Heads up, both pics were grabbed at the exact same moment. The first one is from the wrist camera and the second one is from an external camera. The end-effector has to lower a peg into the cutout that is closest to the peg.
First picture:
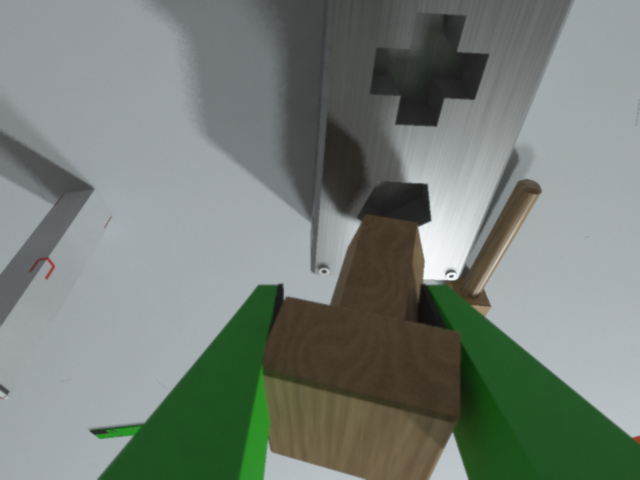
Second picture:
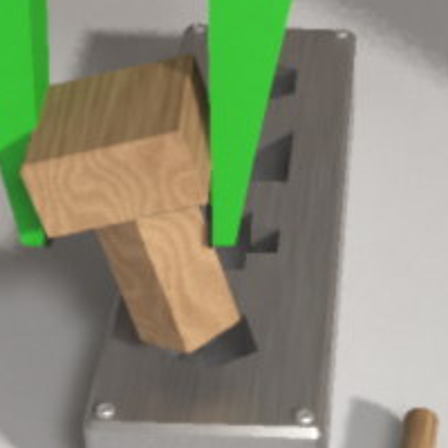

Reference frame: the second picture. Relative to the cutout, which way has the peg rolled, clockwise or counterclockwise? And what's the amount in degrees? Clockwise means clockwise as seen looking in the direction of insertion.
3° counterclockwise
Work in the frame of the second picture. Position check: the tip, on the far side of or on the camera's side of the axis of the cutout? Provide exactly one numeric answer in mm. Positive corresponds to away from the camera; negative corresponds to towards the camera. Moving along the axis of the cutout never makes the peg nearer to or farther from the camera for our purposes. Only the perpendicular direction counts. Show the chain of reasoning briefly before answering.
The second picture: tip at (193, 323), cutout at (209, 339)
The first picture: tip at (387, 242), cutout at (396, 209)
Let g be the gap along the axis, d the offset away from the second picture's camera, and s the offset to the right in the second picture
s ≈ -4.4 mm
In the second picture it looks 4.5 mm out along the axis: 0.78 g + 0.62 d = 4.5
In the first picture it looks 10.3 mm out along the axis: 0.63 g - 0.76 d + 0.17 s = 10.3
Solving: g = 10.4 mm, d = -5.9 mm
Answer: -5.9
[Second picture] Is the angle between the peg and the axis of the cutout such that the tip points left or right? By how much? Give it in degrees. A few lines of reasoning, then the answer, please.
Tip at (193, 323)
50 mm back along its center line: (134, 172)
If it were straight, that would be at (185, 168)
The difference has a component of 51.7 px left
At about 3.99 px/mm, that's 51.7 / 3.99 = 13.0 mm
Its rear end leans asin(13.0 / 50) = 15° that way, so its tip points right
Answer: 15° right
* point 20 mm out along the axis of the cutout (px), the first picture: (405, 248)
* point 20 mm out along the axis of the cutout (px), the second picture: (207, 281)
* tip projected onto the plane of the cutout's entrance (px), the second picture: (194, 353)
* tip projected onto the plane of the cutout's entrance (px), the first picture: (383, 223)
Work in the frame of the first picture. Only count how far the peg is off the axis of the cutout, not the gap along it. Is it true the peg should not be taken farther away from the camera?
Yes
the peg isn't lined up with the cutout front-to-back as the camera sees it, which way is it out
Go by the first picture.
back, away from the camera
